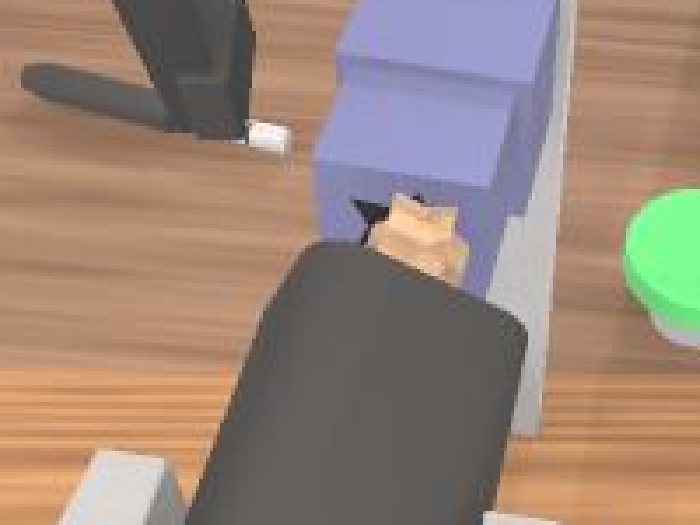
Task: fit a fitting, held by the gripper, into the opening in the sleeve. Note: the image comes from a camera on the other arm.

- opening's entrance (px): (402, 231)
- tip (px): (423, 225)
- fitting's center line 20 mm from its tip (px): (386, 351)
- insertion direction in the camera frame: [0.20, -0.73, 0.65]
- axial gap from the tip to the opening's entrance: 2.0 mm
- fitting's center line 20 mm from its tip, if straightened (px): (382, 349)
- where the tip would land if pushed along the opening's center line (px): (427, 213)
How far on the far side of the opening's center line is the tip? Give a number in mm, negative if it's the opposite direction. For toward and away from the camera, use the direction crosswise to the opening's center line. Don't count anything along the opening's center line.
-5.0
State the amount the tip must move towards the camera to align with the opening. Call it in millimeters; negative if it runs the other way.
-5.0
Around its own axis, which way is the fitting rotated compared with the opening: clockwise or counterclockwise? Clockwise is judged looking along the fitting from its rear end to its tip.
clockwise
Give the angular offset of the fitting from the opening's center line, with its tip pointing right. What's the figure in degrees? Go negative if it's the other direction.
-1.4
